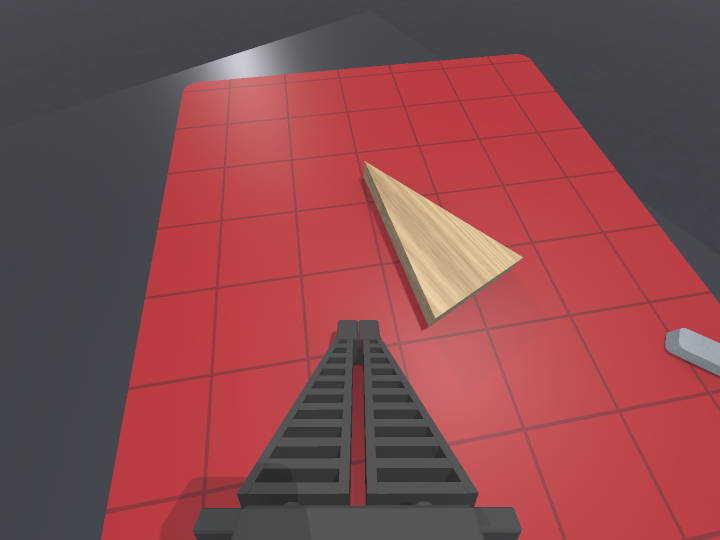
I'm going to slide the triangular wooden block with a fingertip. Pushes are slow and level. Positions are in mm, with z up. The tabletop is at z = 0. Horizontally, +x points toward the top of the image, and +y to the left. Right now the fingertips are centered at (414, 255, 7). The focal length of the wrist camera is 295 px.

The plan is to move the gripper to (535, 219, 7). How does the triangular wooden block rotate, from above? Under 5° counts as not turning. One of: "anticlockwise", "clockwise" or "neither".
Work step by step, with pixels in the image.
The push goes from (358, 333) to (406, 171).
In the image, it goes mostly up.
The center of mass is at (433, 244).
The push's line passes left of the center of mass.
Pushing up, left of the center of mass, turns it clockwise.
Answer: clockwise
